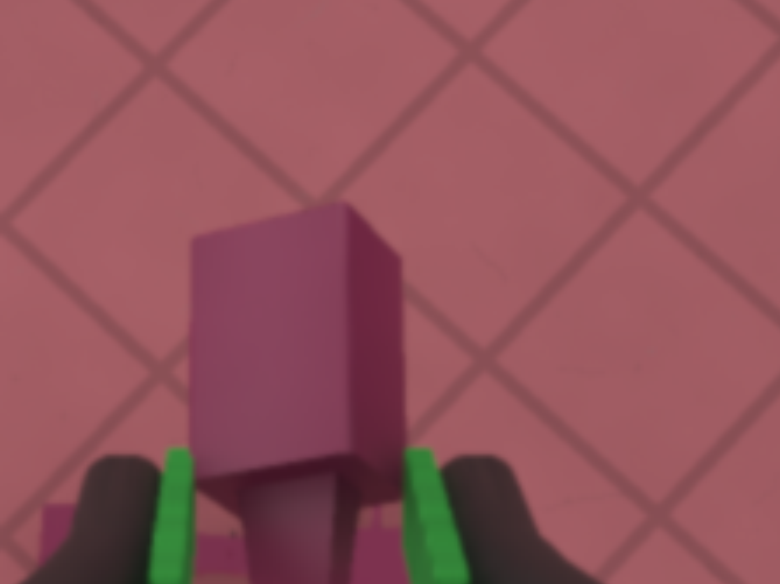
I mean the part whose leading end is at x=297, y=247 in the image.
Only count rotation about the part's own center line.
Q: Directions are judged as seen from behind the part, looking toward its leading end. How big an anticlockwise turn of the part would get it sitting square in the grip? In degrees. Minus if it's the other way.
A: -27
